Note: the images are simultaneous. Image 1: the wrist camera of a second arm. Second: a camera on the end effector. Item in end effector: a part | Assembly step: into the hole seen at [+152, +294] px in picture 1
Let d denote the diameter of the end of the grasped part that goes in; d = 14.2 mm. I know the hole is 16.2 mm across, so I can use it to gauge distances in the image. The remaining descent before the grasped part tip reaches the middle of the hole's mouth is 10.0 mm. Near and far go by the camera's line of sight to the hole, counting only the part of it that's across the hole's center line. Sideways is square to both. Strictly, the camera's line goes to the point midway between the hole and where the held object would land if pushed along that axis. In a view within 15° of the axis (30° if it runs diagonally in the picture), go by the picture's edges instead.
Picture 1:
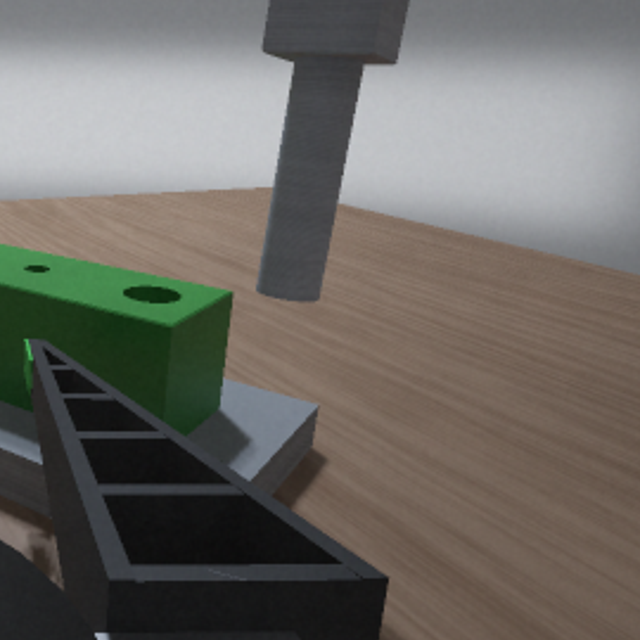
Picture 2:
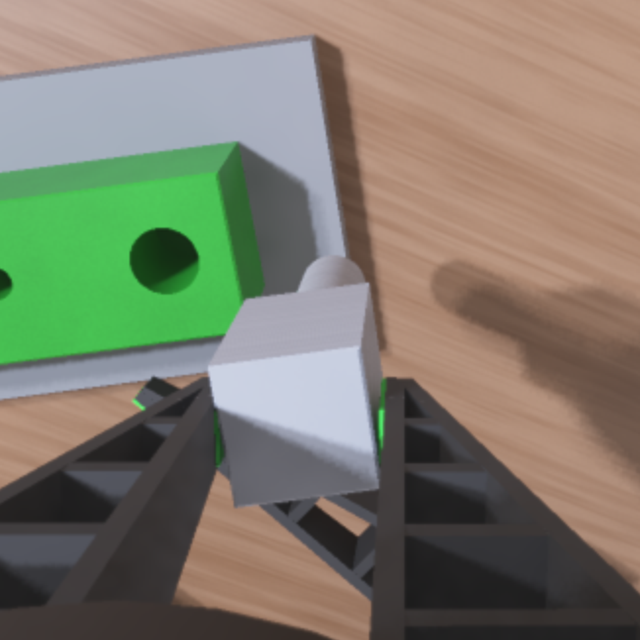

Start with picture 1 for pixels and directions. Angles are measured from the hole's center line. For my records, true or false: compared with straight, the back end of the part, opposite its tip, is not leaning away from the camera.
False

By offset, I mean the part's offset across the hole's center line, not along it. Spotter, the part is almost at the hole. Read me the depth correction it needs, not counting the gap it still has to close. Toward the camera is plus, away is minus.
-21.9 mm

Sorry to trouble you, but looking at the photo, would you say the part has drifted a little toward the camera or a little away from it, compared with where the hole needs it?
toward

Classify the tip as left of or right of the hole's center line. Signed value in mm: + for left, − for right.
-33.0

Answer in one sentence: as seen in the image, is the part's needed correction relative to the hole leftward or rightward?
Its needed correction is leftward.

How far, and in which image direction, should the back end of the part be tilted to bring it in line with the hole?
2° to the left

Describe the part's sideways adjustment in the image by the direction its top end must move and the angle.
Left, 2°
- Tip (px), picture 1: (287, 294)
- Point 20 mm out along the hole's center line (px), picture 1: (158, 223)
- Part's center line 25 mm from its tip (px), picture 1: (306, 188)
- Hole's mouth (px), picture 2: (164, 261)
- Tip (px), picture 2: (333, 286)
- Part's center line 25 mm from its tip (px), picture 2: (326, 312)
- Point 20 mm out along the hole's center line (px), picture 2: (147, 287)
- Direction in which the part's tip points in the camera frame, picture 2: [-0.04, -0.25, 0.97]
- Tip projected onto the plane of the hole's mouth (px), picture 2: (336, 273)
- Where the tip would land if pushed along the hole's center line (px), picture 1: (281, 334)

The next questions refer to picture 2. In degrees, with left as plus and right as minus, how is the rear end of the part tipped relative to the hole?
+2°
